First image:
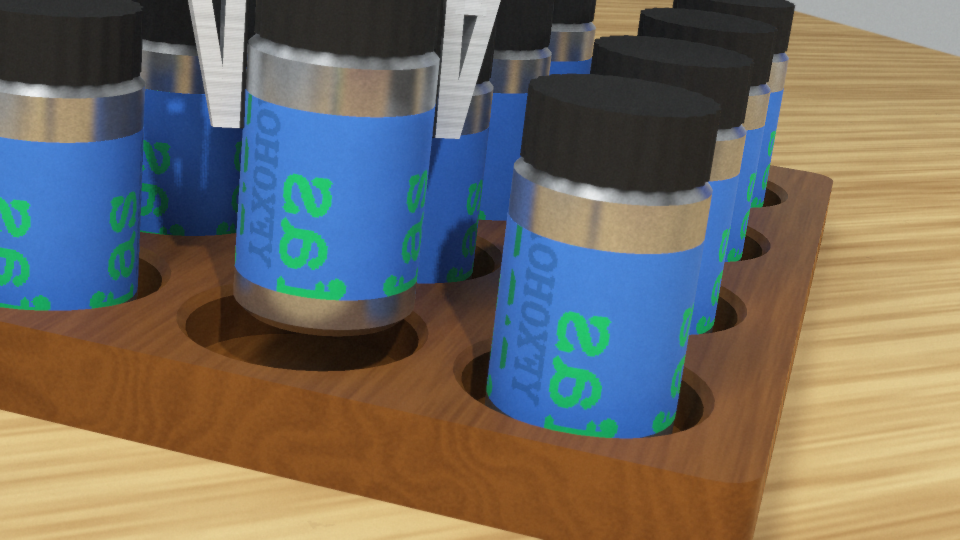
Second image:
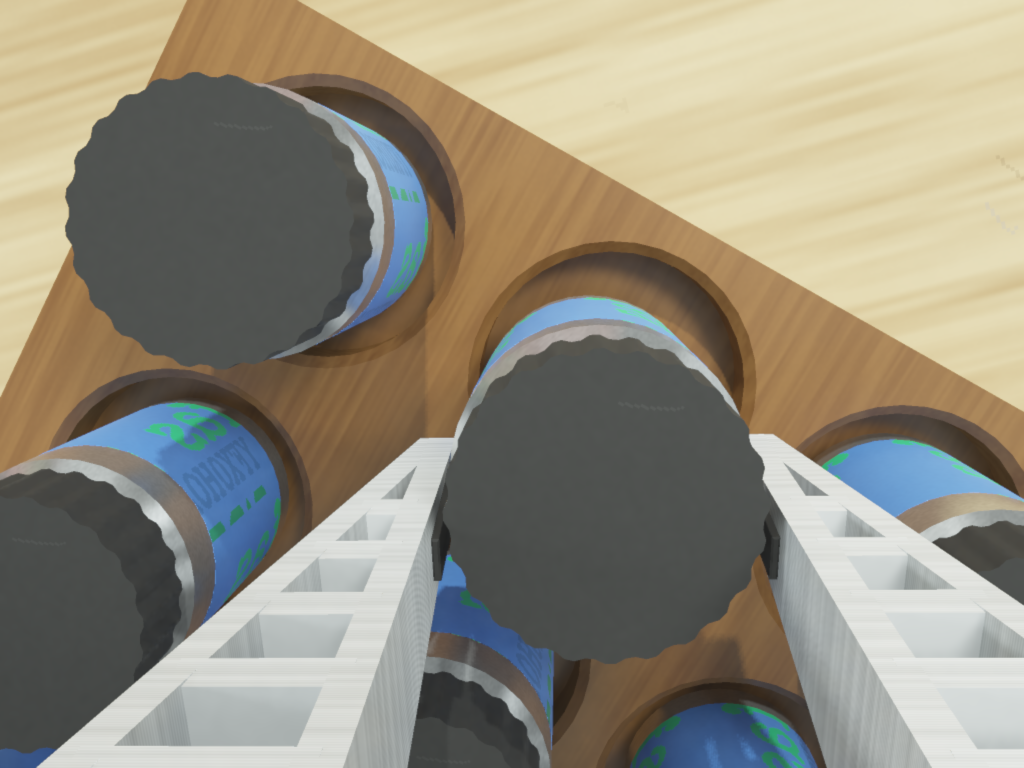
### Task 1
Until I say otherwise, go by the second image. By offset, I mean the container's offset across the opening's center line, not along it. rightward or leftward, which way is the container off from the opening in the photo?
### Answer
leftward
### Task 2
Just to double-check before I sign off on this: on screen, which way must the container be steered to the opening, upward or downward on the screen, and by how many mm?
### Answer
Upward, 2 mm
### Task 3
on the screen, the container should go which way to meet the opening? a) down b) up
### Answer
b
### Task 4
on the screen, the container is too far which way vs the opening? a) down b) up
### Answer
a
